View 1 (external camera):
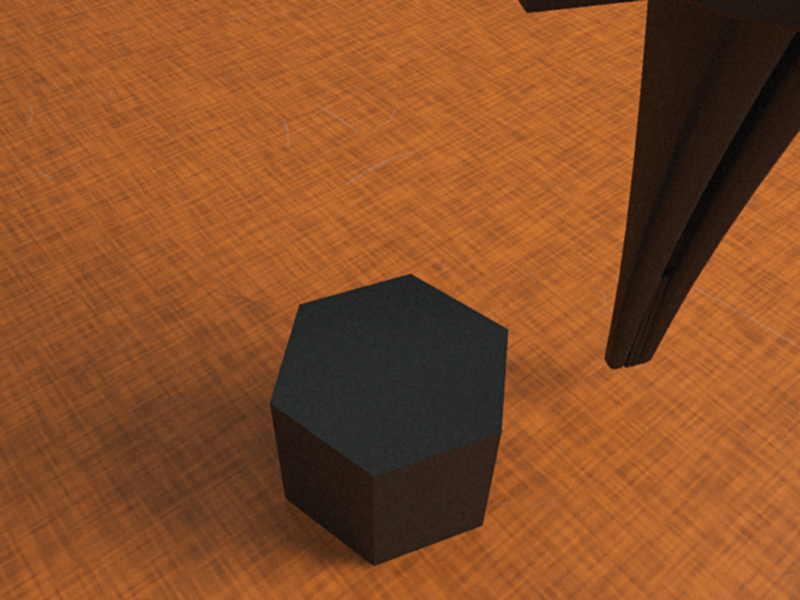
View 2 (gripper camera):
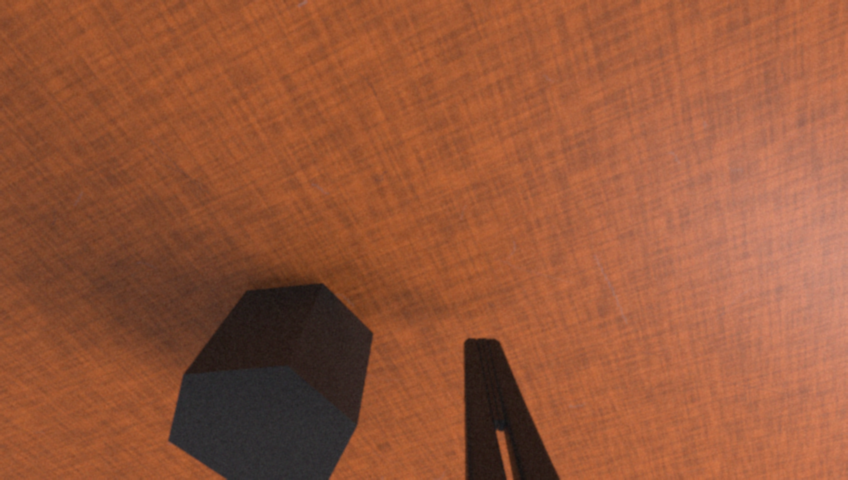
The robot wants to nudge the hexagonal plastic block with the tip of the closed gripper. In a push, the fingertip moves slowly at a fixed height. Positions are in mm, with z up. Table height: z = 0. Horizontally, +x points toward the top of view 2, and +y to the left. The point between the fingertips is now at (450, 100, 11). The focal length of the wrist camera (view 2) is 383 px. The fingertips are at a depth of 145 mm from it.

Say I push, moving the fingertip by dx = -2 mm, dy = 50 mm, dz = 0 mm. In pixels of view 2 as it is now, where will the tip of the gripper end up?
(348, 347)

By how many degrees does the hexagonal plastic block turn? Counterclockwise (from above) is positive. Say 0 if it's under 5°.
0

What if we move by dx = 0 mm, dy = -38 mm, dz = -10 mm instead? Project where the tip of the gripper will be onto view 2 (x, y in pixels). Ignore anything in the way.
(570, 325)

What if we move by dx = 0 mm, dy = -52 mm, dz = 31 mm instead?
(663, 409)

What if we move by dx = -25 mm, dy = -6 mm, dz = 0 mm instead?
(491, 390)

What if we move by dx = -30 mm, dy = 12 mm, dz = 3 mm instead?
(447, 405)
